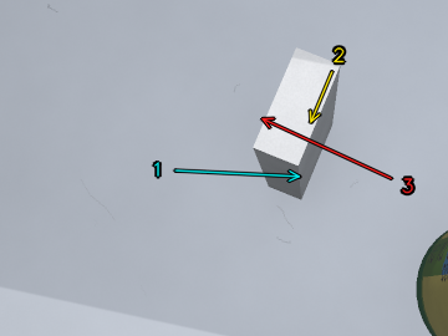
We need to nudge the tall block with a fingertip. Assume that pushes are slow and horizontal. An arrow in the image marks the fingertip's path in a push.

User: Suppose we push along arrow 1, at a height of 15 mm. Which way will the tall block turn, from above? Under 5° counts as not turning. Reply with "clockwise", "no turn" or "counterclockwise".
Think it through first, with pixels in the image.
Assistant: The push goes from (175, 170) to (299, 176).
In the image, it goes mostly right.
The center of mass is at (299, 134). Projected to the push's height, it's at (300, 149).
The push's line passes below the center of mass.
Pushing right, below the center of mass, turns it counterclockwise.
Answer: counterclockwise
